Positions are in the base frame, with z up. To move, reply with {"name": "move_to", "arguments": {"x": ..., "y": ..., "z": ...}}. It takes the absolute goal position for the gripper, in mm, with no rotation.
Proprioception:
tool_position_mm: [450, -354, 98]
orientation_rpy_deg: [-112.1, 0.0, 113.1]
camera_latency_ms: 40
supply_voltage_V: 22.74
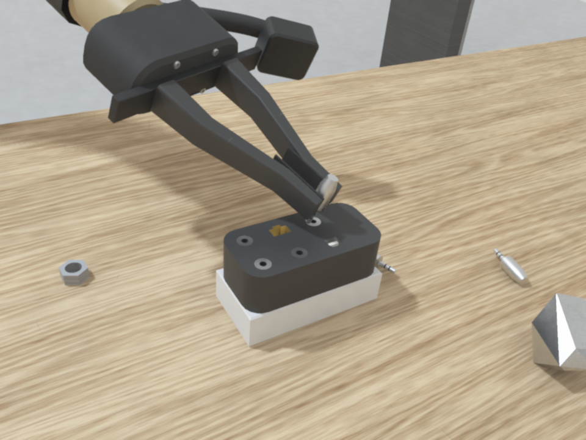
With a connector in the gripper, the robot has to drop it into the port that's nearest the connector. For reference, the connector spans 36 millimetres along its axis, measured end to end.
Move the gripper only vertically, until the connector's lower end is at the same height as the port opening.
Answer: {"name": "move_to", "arguments": {"x": 450, "y": -354, "z": 96}}

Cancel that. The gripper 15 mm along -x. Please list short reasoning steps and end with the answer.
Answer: Now at [450, -354, 98]
Move by [-15, 0, 0]
x: 450 - 15 = 435
y: -354 + 0 = -354
z: 98 + 0 = 98
Final answer: {"name": "move_to", "arguments": {"x": 435, "y": -354, "z": 98}}
